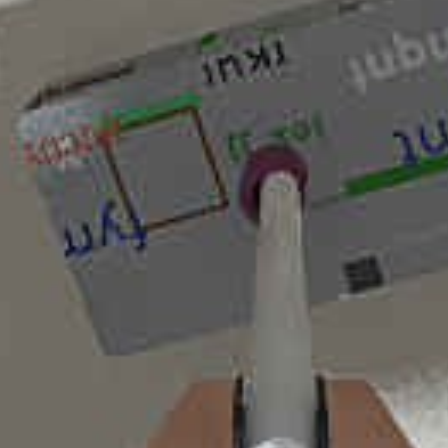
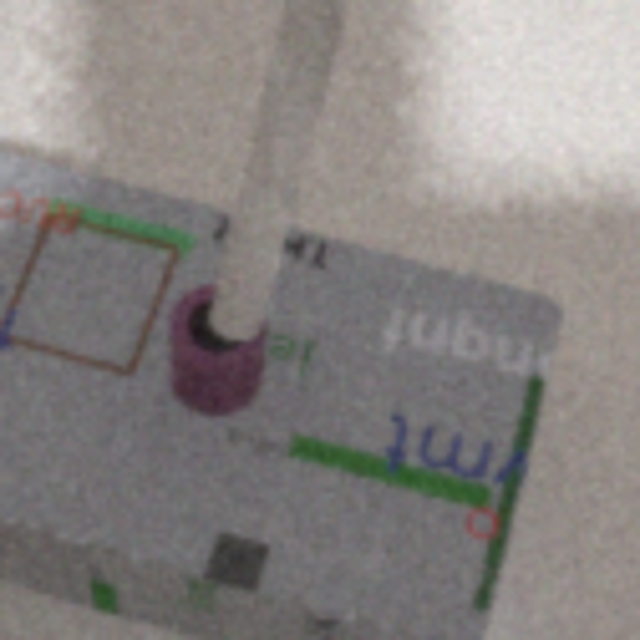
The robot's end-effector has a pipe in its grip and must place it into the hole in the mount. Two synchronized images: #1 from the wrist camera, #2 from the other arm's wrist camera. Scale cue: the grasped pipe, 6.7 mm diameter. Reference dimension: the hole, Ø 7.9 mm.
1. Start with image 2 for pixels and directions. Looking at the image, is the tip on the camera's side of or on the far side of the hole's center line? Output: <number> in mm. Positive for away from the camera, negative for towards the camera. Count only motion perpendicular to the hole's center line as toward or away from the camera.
0.6
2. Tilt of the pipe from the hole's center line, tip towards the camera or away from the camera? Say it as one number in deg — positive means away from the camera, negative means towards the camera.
-6
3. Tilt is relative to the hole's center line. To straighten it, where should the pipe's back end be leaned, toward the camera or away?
It should be leaned toward the camera.
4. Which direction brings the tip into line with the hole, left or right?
left
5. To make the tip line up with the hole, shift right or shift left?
left
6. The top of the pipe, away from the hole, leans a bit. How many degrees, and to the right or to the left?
7° to the right
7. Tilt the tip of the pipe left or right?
Right
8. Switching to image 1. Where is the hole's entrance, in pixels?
(271, 196)
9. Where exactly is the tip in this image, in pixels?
(280, 189)
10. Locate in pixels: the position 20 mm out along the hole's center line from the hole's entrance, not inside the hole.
(265, 234)
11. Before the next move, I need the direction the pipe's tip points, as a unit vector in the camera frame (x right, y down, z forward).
[0.00, -0.16, 0.99]
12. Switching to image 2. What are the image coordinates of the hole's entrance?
(217, 325)
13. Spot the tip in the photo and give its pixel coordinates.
(236, 319)
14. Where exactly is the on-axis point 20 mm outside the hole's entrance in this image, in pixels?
(221, 239)
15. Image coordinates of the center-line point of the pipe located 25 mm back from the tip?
(268, 193)
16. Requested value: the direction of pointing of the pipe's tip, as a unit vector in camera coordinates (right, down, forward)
[-0.14, 0.57, 0.81]
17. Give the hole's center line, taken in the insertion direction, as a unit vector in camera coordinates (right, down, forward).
[-0.02, 0.49, 0.87]
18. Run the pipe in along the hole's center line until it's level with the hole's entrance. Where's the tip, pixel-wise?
(235, 321)
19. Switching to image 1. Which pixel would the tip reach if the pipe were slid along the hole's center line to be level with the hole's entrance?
(280, 188)
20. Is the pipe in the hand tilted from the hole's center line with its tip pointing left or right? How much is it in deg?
1 deg left
